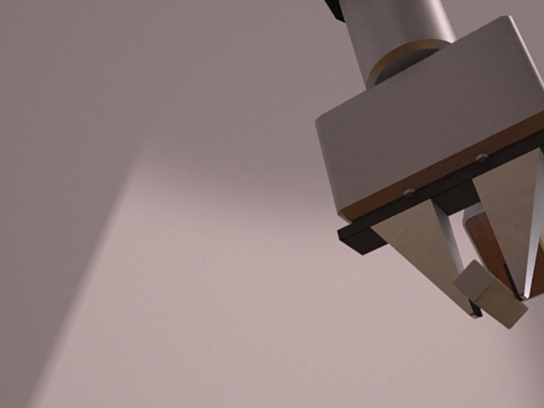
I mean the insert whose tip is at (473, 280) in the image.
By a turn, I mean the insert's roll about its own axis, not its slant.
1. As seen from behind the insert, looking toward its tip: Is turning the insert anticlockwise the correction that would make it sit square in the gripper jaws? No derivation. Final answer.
Yes
